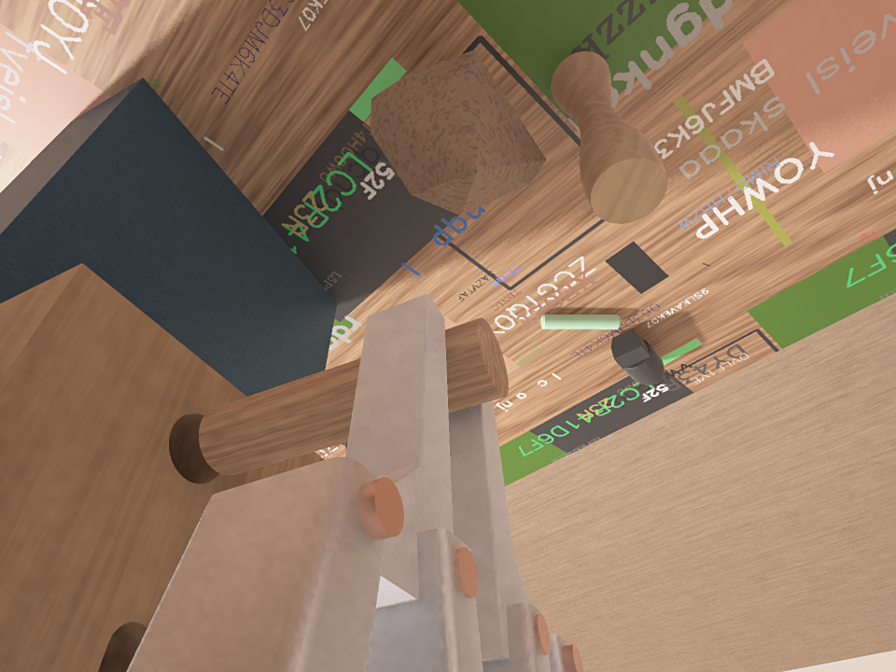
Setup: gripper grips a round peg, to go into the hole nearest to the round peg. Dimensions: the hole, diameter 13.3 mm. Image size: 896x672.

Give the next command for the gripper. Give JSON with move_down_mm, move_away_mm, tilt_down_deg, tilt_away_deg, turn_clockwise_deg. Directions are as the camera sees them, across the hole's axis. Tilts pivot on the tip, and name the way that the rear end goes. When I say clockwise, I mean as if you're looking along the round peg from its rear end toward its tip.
{"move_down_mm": -0.2, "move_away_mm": 0.2, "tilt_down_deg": 0, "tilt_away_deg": 0, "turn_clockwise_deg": 0}
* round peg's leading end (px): (225, 440)
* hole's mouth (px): (198, 447)
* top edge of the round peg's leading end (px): (216, 407)
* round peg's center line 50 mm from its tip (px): (479, 361)
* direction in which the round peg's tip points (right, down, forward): [-0.90, 0.30, 0.30]
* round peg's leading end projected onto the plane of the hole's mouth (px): (197, 449)
